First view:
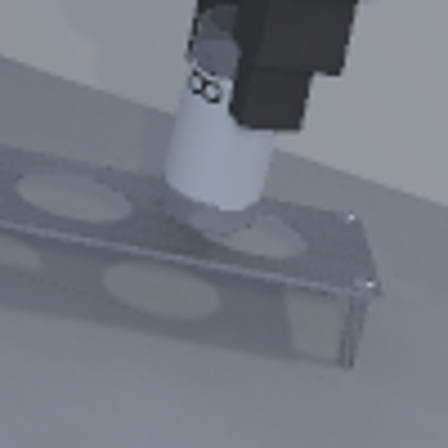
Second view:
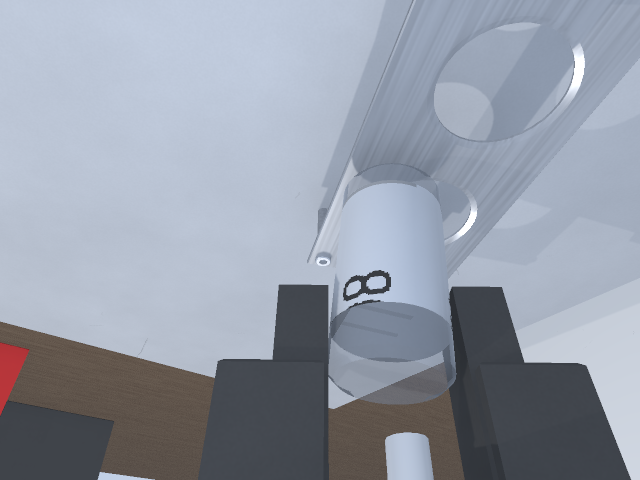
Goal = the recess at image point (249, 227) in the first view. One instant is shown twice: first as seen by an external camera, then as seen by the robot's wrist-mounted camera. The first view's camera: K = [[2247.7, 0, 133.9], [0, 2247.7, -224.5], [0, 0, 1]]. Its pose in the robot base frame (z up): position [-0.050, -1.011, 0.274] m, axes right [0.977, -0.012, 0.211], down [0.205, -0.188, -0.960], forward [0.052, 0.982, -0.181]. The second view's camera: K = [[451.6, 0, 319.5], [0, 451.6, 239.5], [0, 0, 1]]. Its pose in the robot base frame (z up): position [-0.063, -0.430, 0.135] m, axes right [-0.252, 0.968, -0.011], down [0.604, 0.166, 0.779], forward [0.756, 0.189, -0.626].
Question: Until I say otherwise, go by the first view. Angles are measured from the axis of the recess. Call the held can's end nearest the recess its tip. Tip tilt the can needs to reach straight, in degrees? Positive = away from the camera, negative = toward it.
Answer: -6°
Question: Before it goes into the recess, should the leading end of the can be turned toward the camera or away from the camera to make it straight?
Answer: toward
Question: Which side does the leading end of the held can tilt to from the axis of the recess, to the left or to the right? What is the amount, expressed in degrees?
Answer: left, 1°
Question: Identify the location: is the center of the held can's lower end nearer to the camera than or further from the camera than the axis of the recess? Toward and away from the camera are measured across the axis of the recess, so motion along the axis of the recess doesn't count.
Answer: nearer
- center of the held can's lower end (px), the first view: (204, 212)
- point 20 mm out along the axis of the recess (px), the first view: (264, 166)
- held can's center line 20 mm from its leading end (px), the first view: (219, 152)
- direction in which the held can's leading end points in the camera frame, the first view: [-0.21, 0.94, 0.28]
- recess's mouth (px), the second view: (419, 218)
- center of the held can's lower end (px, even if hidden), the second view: (390, 195)
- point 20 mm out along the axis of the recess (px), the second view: (426, 263)
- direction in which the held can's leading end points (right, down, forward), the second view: [0.11, -0.76, 0.64]
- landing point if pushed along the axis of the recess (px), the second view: (388, 175)
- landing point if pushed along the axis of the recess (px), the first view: (197, 240)
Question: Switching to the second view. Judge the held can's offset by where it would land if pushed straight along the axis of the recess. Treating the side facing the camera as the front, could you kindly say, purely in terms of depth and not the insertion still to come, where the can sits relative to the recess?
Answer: In front of it
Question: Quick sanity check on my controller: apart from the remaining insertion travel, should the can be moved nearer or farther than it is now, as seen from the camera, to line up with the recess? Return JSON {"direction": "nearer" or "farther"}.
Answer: {"direction": "farther"}
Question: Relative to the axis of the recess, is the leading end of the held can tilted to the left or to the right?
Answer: right
